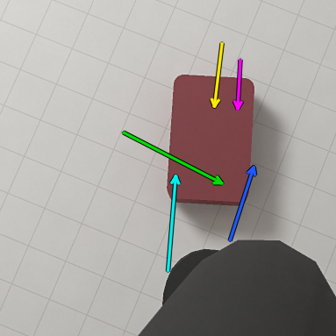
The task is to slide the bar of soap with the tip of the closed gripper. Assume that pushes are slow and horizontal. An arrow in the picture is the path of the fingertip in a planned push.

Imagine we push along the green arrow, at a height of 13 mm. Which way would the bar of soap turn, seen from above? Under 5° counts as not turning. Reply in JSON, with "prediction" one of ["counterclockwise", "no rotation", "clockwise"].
{"prediction": "counterclockwise"}

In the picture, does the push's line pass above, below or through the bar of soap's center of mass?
Below it

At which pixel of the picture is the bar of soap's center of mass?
(210, 141)

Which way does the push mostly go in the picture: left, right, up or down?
right

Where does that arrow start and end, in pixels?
From (123, 132) to (221, 183)
